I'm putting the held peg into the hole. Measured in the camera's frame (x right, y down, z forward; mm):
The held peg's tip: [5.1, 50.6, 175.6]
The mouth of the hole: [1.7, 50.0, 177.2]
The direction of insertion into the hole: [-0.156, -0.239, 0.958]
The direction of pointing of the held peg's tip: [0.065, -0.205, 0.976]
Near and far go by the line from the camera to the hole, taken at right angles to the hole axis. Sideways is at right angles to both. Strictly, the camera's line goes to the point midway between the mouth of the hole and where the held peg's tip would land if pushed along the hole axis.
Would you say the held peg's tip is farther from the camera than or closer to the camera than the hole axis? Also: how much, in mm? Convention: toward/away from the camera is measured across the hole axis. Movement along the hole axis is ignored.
1.0 mm farther
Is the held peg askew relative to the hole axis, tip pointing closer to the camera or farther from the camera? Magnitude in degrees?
6° farther
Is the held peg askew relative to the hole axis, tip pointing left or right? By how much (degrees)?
11° right
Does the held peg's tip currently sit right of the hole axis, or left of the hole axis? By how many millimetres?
2.9 mm right
